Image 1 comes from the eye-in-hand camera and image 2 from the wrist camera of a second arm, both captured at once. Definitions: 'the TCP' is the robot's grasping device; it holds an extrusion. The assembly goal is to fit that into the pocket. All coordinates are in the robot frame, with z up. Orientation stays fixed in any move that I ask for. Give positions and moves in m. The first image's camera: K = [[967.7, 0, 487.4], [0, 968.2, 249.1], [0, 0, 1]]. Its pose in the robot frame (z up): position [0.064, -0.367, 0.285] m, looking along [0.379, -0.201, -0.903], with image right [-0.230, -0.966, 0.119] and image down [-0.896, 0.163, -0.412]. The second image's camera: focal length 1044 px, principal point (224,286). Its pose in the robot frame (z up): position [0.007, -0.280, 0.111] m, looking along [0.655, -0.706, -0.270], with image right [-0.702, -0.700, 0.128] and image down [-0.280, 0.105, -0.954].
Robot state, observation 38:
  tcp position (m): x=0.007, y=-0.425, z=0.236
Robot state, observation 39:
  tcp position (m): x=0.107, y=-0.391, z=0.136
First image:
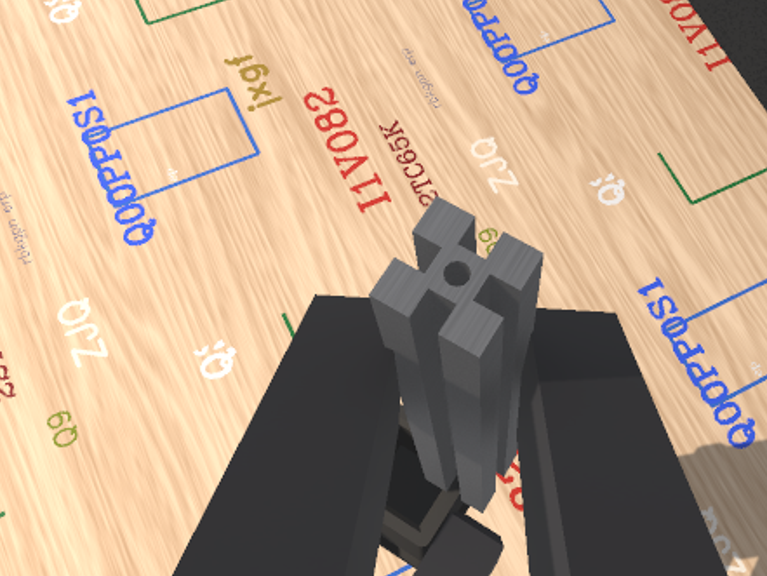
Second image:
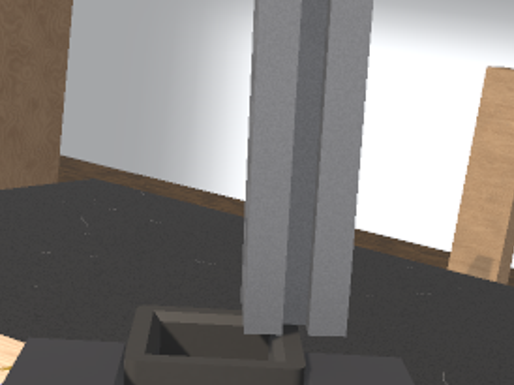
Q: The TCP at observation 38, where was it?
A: x=0.007, y=-0.425, z=0.236
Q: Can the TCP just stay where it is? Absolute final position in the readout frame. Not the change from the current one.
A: x=0.107, y=-0.391, z=0.136
